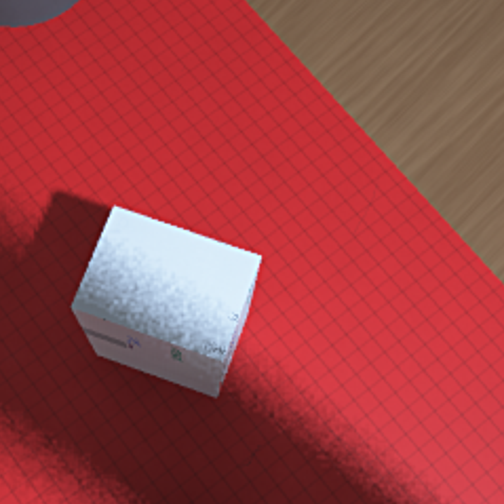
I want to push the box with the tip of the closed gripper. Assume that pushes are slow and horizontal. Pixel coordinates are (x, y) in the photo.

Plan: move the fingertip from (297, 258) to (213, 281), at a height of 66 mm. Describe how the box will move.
It slides along with almost no turn.
